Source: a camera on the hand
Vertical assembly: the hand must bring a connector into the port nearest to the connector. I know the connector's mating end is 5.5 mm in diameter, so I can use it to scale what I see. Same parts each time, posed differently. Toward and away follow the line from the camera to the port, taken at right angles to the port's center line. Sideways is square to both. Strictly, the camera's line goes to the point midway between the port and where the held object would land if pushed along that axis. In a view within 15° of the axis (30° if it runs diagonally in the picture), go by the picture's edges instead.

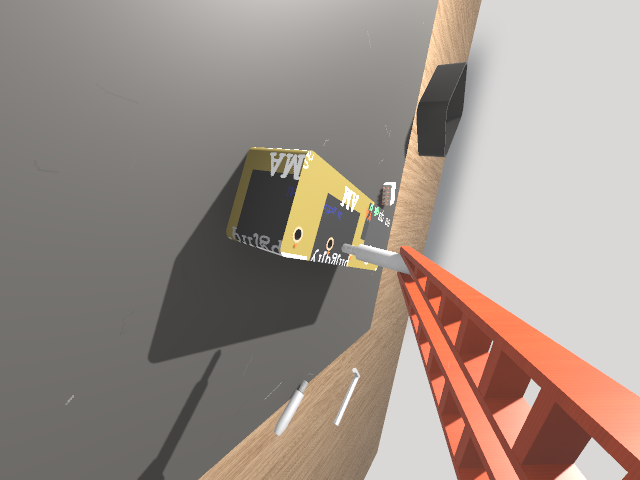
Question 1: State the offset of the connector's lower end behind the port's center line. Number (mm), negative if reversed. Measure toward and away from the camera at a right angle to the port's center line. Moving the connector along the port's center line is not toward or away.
0.0

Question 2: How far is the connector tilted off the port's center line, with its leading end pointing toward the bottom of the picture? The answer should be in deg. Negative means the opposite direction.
0

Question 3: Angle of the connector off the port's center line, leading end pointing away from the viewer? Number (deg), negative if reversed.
0

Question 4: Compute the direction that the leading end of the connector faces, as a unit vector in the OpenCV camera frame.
[-0.83, -0.22, 0.51]

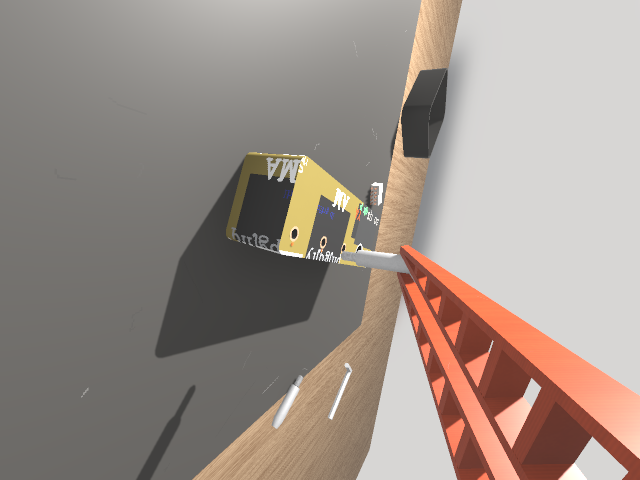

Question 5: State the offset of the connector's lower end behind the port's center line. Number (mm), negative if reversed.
-7.1

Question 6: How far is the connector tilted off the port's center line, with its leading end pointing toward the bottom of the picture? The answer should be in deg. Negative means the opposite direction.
6

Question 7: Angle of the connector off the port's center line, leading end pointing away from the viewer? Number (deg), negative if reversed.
4

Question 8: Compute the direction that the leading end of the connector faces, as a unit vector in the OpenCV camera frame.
[-0.84, -0.09, 0.53]

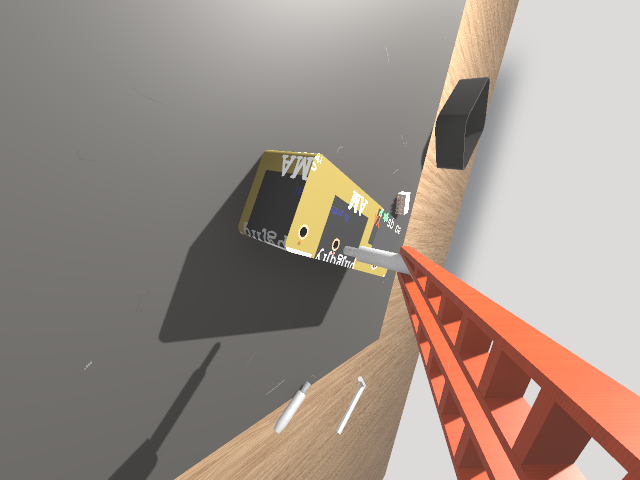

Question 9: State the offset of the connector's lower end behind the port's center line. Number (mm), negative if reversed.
-3.5

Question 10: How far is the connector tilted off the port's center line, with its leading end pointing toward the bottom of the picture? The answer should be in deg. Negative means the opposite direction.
4

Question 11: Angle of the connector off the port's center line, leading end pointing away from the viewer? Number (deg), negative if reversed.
1

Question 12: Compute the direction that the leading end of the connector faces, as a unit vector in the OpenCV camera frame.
[-0.79, -0.18, 0.59]

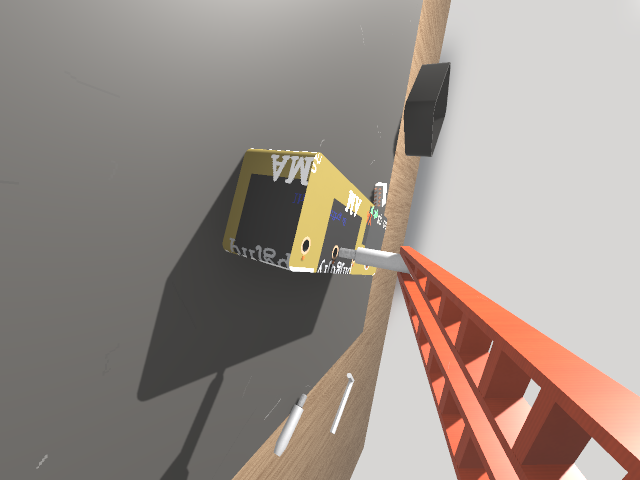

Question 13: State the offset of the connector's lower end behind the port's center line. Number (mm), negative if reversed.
1.6

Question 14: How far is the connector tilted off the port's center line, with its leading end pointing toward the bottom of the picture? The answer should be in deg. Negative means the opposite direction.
3

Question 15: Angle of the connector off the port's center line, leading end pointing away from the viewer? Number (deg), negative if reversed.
-7

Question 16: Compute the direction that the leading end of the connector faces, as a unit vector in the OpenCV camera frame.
[-0.93, -0.15, 0.34]

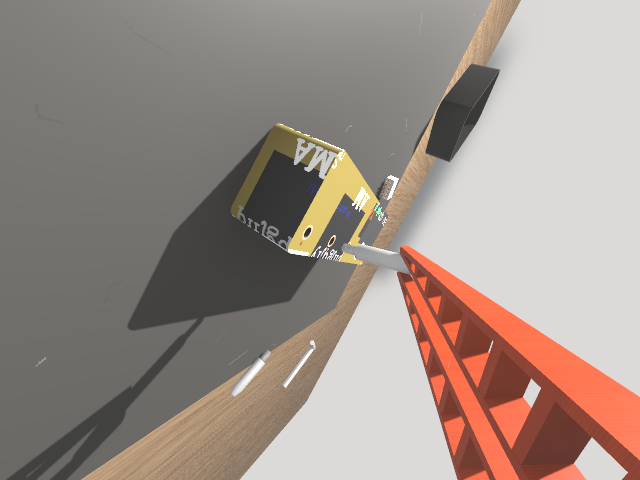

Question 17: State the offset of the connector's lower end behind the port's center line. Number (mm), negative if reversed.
1.3

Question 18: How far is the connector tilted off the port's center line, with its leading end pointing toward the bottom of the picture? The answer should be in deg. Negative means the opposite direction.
14

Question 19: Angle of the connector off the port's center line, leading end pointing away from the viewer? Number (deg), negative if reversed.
9

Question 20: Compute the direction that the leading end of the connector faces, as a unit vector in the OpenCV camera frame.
[-0.83, -0.22, 0.51]

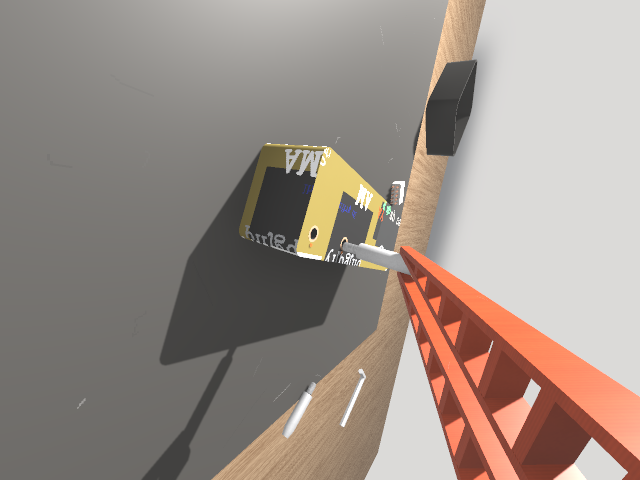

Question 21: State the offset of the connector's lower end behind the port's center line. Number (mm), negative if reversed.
0.3

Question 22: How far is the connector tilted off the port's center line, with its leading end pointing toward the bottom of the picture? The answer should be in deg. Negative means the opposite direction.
-1

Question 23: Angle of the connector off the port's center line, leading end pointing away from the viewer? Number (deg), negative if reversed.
1

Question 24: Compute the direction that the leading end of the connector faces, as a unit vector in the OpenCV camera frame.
[-0.81, -0.24, 0.53]

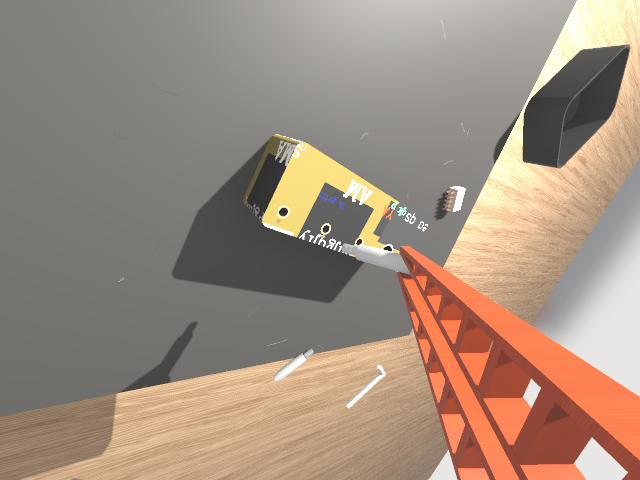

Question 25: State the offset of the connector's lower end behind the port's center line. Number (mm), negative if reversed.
-2.8

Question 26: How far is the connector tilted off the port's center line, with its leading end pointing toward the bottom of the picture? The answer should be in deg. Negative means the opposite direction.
20

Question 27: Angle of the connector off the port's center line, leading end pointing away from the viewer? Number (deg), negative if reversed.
-17

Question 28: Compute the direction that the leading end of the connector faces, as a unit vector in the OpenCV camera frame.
[-0.83, -0.22, 0.51]

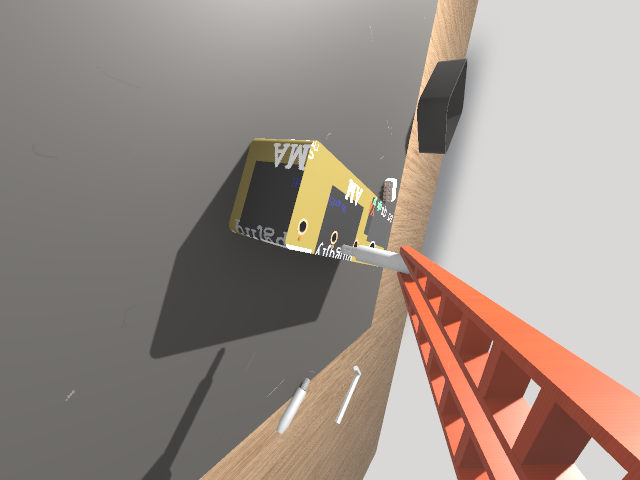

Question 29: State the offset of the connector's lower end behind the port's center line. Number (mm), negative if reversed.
-0.1

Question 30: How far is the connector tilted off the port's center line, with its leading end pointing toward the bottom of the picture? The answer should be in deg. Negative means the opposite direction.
1

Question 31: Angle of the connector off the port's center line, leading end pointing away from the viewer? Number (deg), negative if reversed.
-2

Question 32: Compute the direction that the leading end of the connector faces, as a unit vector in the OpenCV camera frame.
[-0.86, -0.20, 0.48]
